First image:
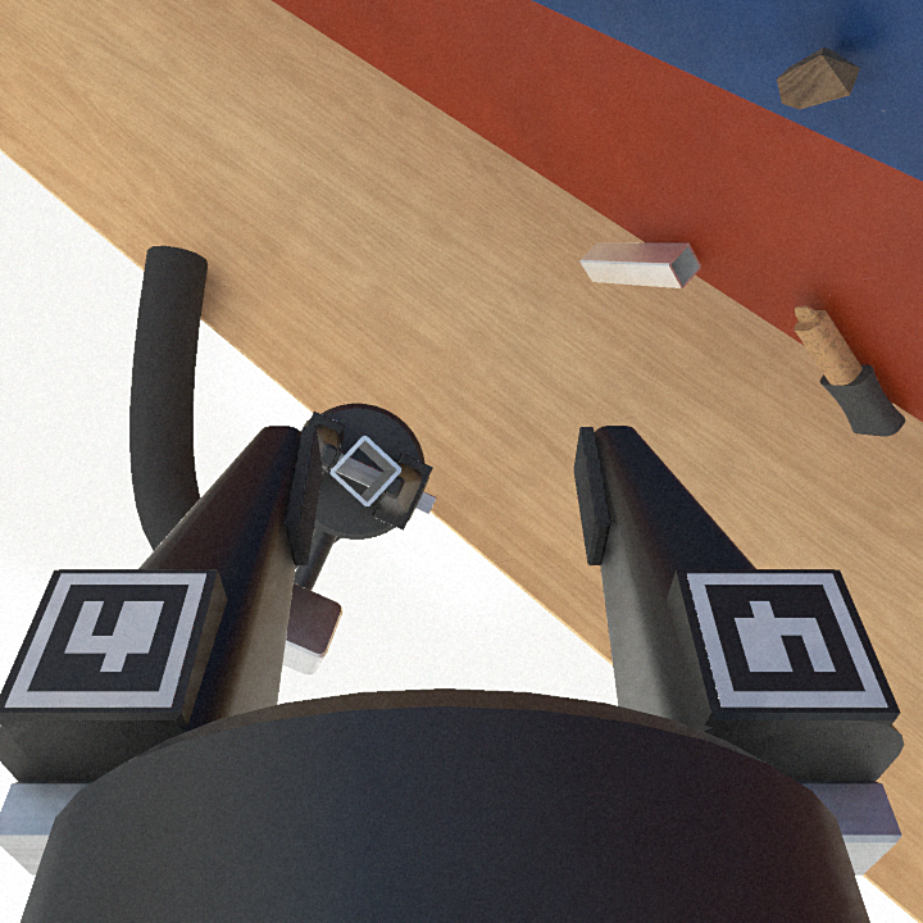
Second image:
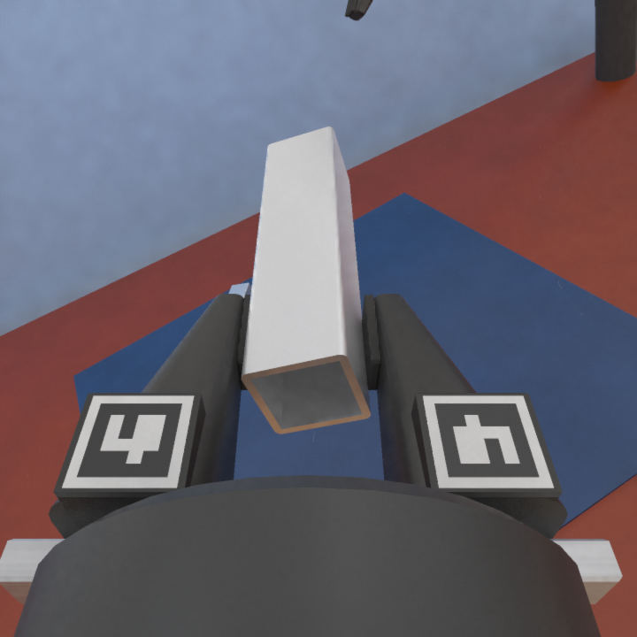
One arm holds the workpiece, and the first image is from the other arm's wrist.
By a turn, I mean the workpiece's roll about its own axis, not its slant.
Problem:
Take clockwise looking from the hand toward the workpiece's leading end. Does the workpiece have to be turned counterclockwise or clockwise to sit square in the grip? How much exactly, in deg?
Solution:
17.6° clockwise
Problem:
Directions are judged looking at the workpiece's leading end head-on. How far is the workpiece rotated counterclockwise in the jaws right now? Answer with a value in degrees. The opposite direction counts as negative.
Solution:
-17.6
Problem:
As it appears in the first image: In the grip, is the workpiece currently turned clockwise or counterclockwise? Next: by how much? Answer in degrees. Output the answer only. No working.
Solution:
17.6° clockwise
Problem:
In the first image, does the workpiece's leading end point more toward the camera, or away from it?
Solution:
Toward
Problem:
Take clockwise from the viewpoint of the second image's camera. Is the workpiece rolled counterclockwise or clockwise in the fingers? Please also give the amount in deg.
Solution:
17.6° counterclockwise
